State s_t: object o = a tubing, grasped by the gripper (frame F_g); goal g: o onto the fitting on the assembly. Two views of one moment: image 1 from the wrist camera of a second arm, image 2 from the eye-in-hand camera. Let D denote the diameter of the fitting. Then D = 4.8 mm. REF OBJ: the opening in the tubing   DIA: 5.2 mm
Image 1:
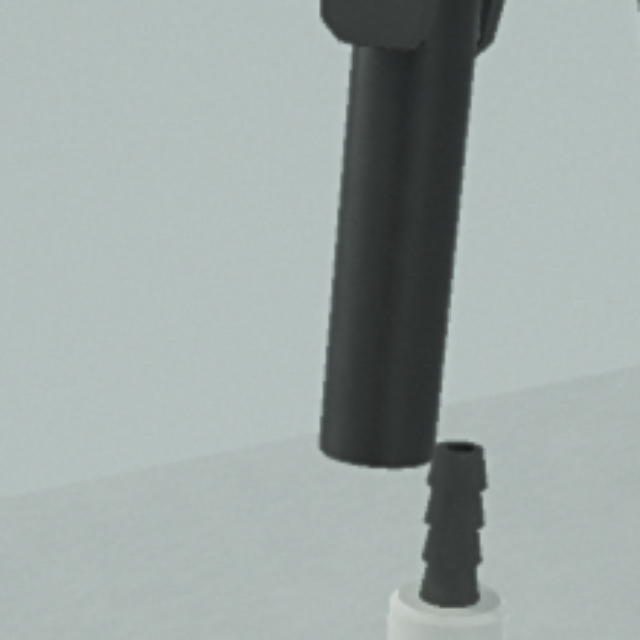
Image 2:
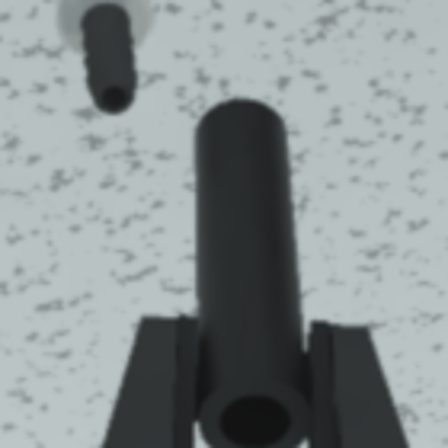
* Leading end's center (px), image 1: (376, 455)
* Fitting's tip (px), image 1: (459, 447)
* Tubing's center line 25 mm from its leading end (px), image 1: (409, 95)
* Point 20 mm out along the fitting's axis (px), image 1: (477, 185)
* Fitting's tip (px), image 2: (113, 97)
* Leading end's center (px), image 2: (240, 135)
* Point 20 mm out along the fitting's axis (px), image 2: (128, 237)
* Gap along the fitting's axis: 2.1 mm
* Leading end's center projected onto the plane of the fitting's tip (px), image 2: (238, 121)
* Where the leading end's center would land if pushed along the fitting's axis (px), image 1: (374, 484)
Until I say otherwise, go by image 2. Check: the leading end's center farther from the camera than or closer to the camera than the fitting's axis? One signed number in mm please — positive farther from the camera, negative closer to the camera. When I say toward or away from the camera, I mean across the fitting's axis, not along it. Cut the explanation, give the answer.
+4.6
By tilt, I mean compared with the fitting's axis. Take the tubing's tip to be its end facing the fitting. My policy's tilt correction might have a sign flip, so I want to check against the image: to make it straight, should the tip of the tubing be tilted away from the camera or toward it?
The tip should be tilted toward the camera.
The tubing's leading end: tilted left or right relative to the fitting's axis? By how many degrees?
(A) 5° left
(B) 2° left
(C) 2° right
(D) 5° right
D
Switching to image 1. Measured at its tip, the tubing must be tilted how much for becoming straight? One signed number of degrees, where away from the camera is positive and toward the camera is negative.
+5°
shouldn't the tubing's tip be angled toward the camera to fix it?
no
